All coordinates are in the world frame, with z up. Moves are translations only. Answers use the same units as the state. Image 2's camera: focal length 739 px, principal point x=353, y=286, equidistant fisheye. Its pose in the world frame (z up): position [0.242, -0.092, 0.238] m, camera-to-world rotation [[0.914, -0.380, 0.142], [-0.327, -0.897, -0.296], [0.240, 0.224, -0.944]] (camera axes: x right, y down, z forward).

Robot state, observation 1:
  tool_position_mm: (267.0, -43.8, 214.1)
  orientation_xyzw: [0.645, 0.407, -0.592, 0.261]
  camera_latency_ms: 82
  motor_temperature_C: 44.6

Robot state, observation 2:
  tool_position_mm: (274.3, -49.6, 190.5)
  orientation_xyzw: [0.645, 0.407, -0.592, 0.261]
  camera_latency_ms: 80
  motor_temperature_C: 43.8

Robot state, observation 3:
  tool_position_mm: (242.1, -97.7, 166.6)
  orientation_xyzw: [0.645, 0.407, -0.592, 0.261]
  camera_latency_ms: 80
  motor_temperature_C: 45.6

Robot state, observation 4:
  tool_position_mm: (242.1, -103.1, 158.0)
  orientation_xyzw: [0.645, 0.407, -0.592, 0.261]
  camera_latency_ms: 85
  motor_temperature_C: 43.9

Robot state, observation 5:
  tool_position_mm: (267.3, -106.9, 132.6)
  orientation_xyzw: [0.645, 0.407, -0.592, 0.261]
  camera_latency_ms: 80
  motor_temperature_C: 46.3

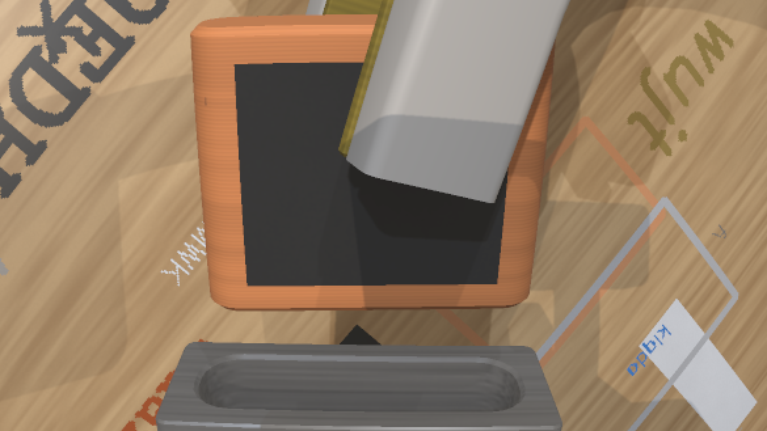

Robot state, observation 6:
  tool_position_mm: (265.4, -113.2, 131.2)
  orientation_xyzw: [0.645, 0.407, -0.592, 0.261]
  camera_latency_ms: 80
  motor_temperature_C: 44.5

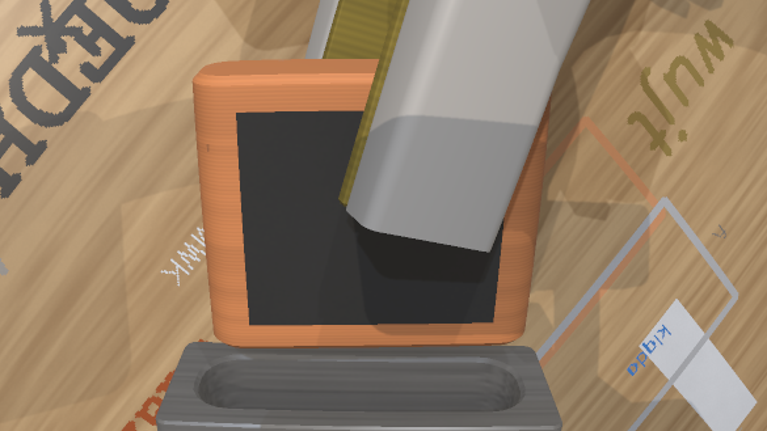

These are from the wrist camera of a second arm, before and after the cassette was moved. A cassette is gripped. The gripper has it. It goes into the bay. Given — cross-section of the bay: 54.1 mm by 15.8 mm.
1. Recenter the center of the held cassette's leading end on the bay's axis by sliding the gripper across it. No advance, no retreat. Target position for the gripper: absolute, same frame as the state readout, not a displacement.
(262.6, -113.1, 134.9)

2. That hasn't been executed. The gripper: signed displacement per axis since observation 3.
(23.3, -15.5, -35.4)

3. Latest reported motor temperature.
44.5 C
